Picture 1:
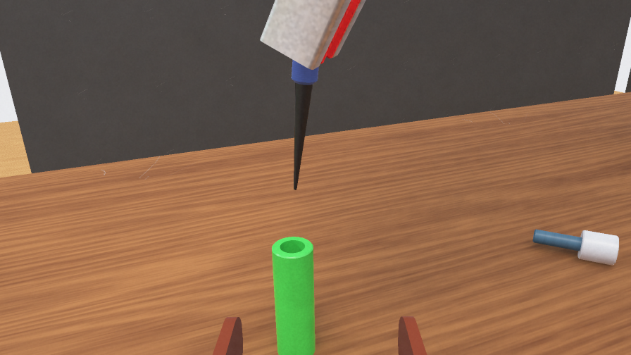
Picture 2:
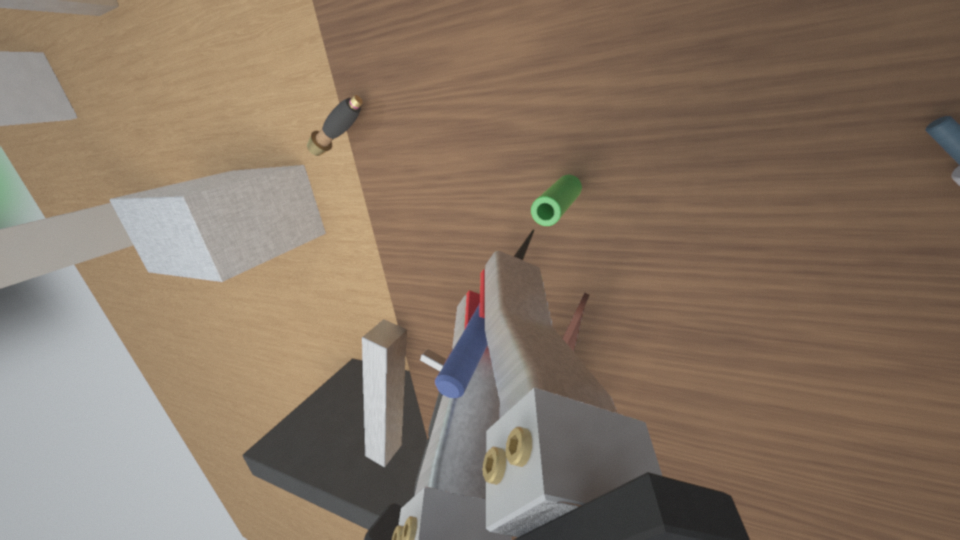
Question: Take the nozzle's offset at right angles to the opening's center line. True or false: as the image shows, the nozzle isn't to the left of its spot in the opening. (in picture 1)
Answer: True
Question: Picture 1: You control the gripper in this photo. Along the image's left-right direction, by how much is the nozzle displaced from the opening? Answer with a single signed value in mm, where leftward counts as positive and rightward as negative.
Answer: -2 mm
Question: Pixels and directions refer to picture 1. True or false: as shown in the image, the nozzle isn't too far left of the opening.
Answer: True
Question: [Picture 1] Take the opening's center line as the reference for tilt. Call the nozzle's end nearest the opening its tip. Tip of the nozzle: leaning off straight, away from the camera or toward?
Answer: Away
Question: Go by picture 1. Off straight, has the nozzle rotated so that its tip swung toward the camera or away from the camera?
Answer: Away from the camera
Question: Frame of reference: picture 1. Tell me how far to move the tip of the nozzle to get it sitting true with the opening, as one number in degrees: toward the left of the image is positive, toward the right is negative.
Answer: -6°
